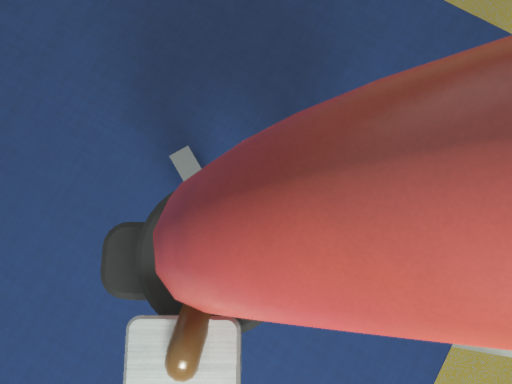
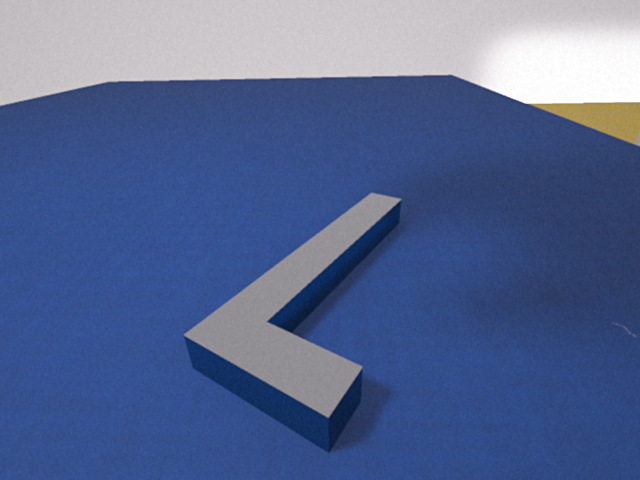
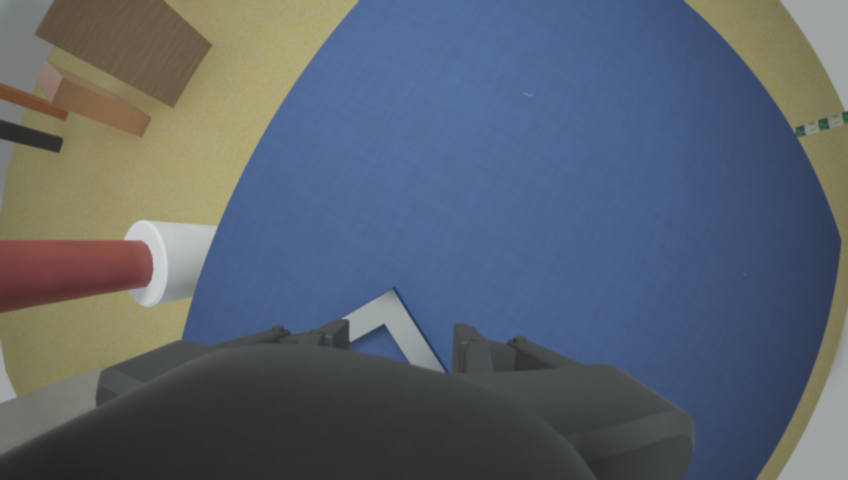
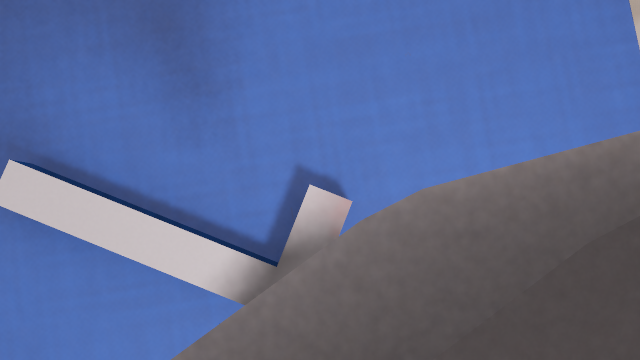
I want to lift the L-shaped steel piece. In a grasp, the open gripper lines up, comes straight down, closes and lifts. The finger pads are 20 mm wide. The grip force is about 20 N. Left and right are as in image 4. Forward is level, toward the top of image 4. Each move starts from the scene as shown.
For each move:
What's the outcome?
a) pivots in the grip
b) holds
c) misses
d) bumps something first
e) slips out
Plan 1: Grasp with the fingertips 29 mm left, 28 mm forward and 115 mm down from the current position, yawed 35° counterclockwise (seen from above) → d
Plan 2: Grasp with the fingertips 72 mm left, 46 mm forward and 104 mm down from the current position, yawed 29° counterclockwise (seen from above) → b
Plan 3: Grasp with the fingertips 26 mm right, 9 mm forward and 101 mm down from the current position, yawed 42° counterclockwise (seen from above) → d
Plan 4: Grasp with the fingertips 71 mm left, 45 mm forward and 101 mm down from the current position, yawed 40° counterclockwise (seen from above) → b
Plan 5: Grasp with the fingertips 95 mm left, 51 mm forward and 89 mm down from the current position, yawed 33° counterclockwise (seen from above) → c
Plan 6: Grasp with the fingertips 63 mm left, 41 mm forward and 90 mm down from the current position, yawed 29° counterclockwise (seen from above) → c
